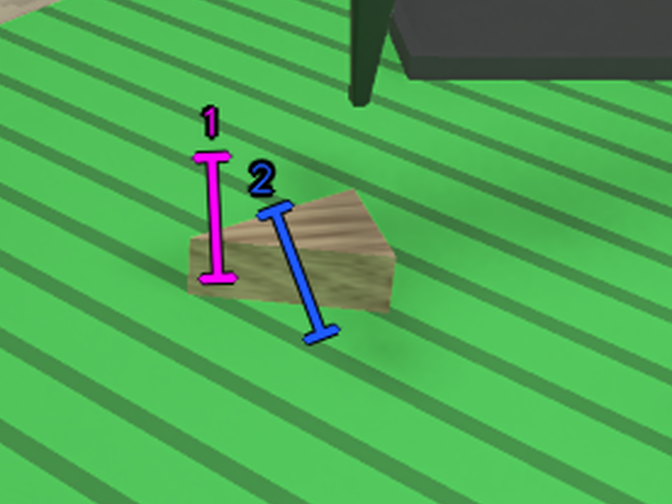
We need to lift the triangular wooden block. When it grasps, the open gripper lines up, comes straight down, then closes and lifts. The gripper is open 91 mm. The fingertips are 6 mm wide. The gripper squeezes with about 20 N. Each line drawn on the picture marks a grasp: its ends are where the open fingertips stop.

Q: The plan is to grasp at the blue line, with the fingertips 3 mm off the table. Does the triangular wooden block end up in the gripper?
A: Yes
